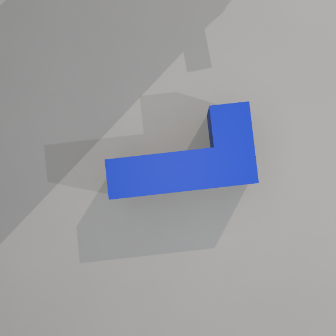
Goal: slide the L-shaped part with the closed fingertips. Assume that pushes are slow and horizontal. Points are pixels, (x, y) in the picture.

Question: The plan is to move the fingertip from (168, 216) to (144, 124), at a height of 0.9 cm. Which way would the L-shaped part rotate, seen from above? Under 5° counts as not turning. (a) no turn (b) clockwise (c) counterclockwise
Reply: b
